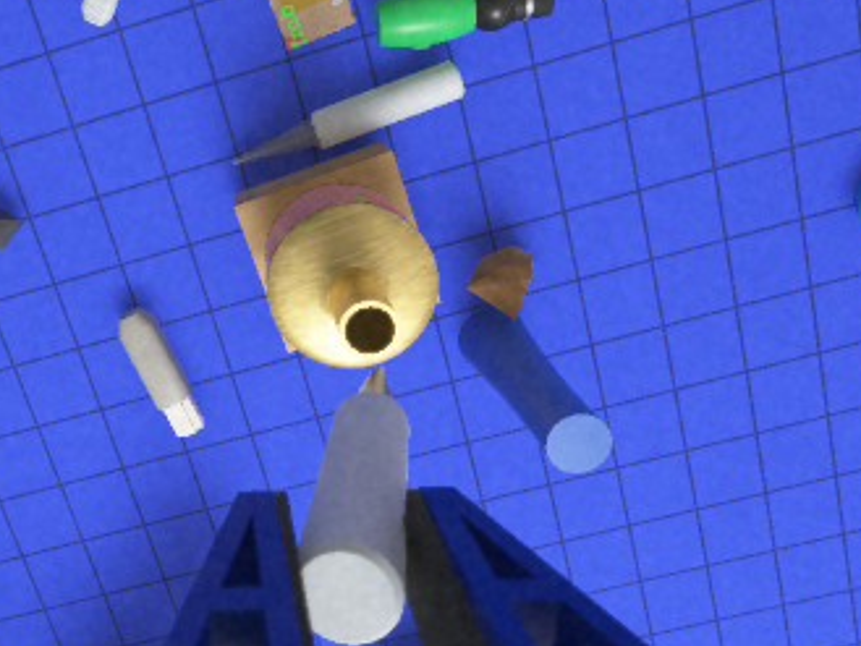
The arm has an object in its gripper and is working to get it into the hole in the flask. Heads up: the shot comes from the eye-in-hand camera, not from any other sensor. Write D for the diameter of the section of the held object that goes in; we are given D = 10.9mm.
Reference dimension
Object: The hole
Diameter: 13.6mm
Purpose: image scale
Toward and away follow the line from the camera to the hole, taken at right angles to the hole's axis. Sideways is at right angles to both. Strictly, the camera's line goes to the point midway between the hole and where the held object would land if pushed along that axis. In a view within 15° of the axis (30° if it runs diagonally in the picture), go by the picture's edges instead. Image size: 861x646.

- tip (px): (379, 369)
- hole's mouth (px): (369, 330)
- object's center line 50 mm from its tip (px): (365, 462)
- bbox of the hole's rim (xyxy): [344, 306, 395, 354]
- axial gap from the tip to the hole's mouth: 28 mm
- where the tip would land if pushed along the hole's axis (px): (362, 328)
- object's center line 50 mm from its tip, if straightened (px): (424, 483)
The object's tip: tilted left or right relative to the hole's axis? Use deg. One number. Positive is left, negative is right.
-9
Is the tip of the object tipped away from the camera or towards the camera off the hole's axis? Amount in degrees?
away, 8°
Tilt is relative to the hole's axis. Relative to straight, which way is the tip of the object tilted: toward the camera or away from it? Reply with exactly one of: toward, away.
away
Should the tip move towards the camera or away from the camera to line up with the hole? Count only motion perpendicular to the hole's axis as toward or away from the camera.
away
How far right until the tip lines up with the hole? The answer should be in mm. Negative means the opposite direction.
2
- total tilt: 12°
